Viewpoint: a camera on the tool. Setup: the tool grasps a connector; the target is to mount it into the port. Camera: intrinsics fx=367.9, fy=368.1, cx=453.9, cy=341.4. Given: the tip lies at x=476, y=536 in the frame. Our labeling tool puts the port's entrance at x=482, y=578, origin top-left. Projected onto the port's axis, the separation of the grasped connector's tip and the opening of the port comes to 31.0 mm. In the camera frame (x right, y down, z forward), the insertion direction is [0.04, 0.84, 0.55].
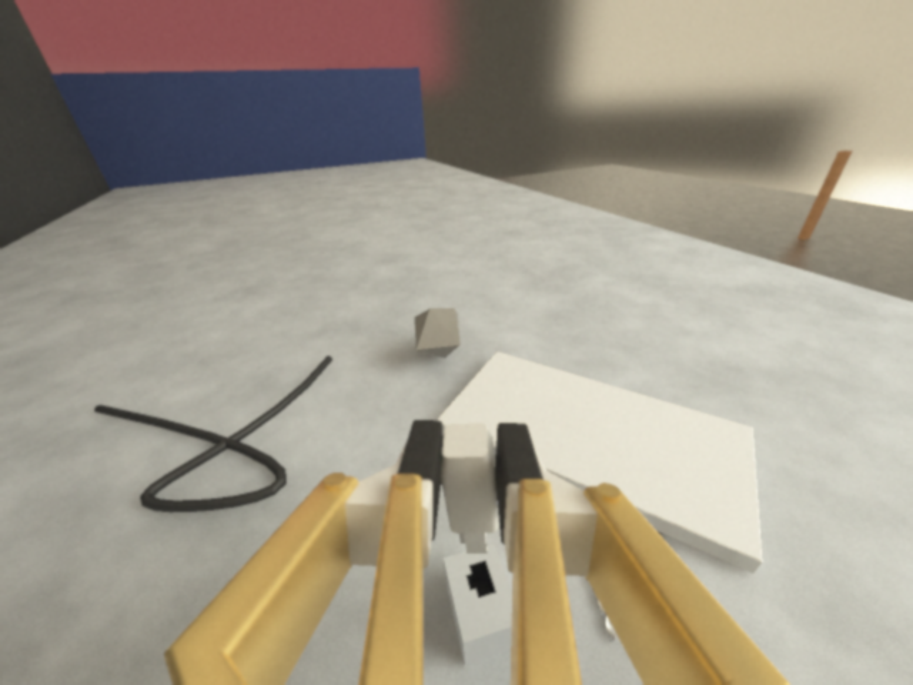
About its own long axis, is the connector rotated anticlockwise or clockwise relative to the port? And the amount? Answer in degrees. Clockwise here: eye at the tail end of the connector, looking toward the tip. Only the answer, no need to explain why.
Clockwise, 17.4°
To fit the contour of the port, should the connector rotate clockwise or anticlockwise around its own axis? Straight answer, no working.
Anticlockwise
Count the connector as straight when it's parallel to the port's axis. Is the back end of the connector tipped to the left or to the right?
left
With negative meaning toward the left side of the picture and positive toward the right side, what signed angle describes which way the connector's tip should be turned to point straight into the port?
-3.1°
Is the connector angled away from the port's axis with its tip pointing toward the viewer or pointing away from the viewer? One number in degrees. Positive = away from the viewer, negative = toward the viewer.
1.2
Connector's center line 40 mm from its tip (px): x=467, y=461
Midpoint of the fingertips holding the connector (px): x=469, y=449
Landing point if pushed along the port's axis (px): x=477, y=580
